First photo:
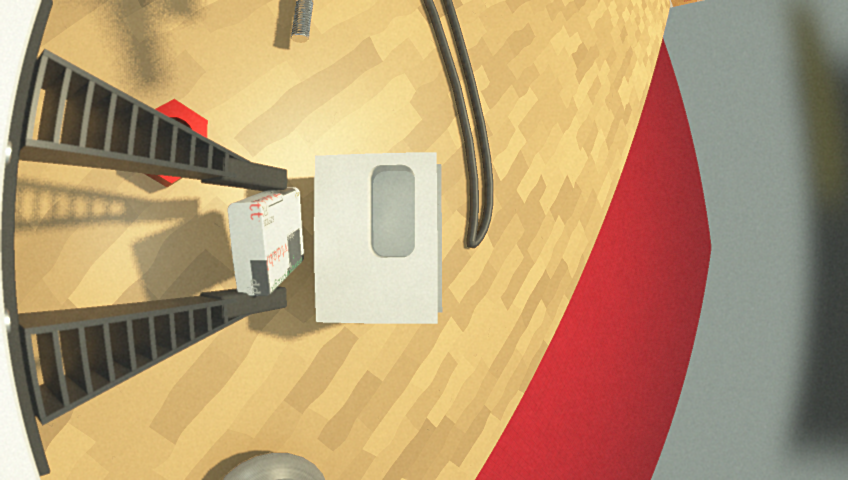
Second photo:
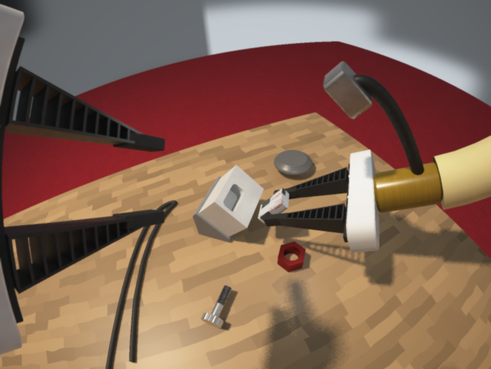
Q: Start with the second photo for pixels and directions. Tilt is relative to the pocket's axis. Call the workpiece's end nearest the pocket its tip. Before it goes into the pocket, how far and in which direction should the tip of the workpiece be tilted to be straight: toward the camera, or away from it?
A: 13° away from the camera

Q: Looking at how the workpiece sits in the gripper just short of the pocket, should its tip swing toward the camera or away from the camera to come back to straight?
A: Its tip should swing 13° away from the camera.

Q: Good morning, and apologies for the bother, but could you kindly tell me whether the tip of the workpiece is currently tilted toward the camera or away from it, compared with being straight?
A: Toward

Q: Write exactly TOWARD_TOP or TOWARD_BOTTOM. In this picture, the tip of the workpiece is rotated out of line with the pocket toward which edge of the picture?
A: TOWARD_BOTTOM

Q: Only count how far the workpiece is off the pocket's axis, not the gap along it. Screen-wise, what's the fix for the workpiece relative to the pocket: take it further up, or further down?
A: Take it further up on the screen.

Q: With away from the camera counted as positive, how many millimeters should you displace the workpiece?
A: -24 mm

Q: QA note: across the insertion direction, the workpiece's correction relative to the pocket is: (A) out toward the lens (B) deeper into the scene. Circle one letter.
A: A

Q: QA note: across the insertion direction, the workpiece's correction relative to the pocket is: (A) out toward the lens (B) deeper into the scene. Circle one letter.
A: A
